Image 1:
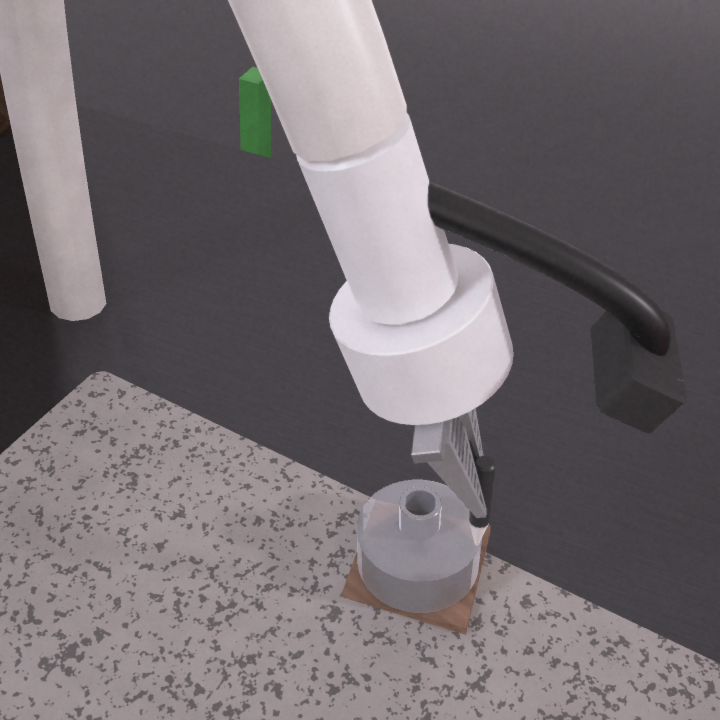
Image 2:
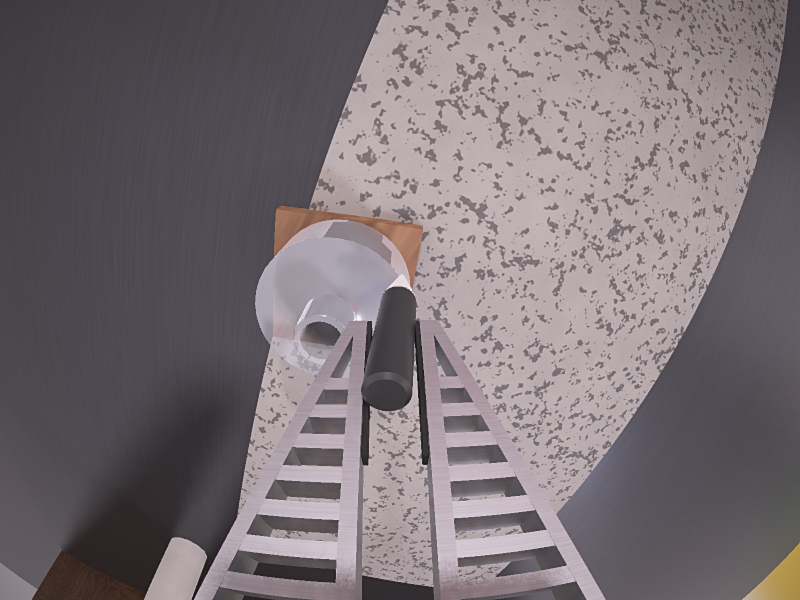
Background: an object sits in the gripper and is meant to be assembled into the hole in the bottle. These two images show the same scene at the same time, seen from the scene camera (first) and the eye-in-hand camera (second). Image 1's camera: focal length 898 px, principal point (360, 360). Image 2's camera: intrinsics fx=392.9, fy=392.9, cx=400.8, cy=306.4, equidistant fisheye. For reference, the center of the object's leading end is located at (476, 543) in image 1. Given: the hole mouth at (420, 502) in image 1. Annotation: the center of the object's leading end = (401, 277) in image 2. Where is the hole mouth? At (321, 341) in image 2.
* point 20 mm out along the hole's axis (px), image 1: (421, 478)
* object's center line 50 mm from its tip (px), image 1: (483, 475)
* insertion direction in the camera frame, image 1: [0.02, 0.74, 0.67]
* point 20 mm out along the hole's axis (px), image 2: (311, 371)
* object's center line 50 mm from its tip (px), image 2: (389, 368)
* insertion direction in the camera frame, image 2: [0.01, -0.45, 0.89]
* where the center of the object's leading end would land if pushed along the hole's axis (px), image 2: (402, 265)
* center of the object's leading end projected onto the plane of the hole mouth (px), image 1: (475, 556)

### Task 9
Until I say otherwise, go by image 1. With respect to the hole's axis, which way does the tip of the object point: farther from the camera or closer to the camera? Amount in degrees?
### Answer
closer, 3°

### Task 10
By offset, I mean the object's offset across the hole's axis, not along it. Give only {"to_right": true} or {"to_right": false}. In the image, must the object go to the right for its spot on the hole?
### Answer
{"to_right": false}

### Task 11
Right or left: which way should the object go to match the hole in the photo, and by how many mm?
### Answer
Left, 30.7 mm

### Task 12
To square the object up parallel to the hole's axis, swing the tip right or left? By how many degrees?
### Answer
0°

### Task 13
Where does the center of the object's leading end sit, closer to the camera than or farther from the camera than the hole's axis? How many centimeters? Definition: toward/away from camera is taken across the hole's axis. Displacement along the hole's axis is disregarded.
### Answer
closer, 3.15 cm

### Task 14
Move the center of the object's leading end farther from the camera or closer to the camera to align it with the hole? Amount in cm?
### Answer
farther, 3.15 cm

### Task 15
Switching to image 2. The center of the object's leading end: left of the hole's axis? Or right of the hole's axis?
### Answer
right

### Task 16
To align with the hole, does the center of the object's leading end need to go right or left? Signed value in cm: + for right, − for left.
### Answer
-2.25
